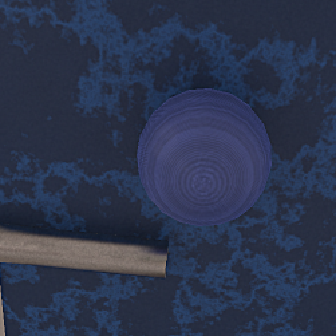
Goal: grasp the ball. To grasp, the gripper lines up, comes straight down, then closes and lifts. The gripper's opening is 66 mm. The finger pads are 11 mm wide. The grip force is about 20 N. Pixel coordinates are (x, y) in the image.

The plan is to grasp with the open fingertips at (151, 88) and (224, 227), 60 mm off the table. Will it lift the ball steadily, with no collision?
No.
